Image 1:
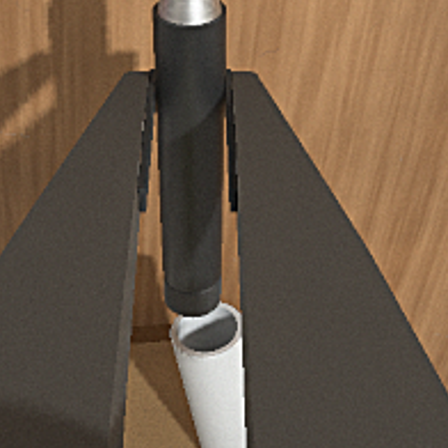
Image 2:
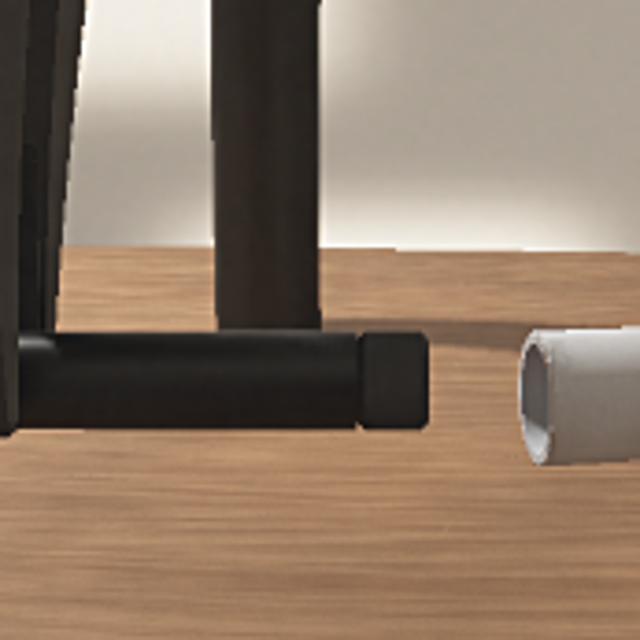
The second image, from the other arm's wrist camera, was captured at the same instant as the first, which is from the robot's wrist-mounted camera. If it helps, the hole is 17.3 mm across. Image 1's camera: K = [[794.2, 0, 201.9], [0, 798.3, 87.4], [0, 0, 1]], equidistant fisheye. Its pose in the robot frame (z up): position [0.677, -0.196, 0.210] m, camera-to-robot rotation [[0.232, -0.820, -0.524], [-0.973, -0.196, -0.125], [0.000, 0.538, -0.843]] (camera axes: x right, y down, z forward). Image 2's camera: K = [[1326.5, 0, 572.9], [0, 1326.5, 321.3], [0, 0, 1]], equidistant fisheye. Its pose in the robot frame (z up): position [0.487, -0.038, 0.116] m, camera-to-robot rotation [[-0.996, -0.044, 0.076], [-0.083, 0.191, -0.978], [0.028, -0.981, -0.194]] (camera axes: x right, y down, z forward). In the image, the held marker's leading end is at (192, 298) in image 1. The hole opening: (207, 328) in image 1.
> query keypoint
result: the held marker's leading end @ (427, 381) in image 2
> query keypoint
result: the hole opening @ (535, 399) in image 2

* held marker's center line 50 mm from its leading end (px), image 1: (190, 147)
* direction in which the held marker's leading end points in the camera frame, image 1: [0.00, 0.84, 0.54]
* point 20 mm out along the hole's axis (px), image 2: (409, 405)
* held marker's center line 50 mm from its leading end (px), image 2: (102, 380)
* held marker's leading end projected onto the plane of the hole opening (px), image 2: (538, 376)
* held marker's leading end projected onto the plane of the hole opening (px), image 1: (202, 339)
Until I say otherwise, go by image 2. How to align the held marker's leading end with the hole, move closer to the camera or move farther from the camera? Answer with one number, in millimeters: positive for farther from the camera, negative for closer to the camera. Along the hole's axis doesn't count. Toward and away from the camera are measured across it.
2.5
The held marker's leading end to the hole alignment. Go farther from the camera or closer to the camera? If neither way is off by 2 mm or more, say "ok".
farther
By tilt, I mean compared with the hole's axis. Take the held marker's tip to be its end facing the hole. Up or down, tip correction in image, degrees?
Up 2°
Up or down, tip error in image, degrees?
Down 2°
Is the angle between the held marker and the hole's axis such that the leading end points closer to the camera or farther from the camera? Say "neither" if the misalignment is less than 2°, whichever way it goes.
closer
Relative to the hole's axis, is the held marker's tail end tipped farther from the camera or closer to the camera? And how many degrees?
farther, 8°
